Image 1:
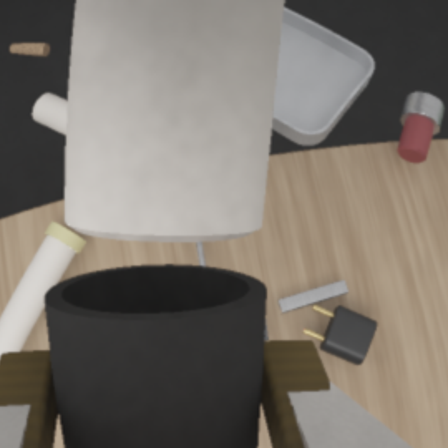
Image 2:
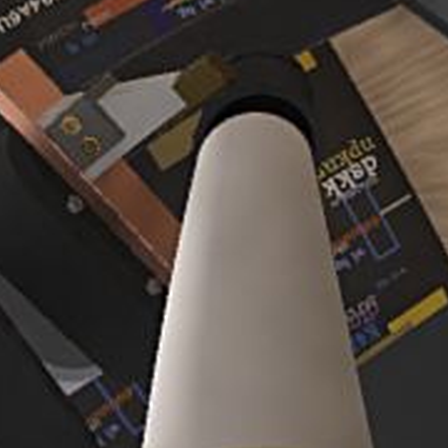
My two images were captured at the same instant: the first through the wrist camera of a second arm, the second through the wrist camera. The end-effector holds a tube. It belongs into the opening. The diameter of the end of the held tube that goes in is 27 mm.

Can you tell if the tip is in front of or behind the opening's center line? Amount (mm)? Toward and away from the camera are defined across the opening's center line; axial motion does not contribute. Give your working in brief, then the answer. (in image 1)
Image 1: tip at [163, 225], opening at [155, 286]
Image 2: tip at [254, 165], opening at [258, 147]
Let g be the gap along the axis, d the offset away from image 1's camera, and s the offset to the right in image 1
s ≈ 1.2 mm
In image 1 it looks 8.4 mm out along the axis: 0.97 g + 0.24 d = 8.4
In image 2 it looks -0.9 mm across the axis (right is positive): 0.82 d + 0.58 s = -0.9
Solving: g = 9.1 mm, d = -1.9 mm
Answer: In front, 1.9 mm

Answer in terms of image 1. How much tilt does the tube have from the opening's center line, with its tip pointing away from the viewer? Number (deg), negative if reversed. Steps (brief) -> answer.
If it were straight, the tube would be seen about 83° from end-on
It's seen about 81° from end-on
Its rear end leans 83 - 81 = 2° toward the viewer, so its tip points away from the viewer
Answer: 2

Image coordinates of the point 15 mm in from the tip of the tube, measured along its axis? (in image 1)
[169, 118]

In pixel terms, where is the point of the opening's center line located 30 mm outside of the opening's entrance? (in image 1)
[156, 79]

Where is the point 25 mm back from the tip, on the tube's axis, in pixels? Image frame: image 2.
[254, 202]

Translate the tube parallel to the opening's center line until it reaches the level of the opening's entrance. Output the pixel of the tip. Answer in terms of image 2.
[254, 156]

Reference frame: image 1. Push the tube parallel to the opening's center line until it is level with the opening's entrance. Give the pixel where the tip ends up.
[163, 289]
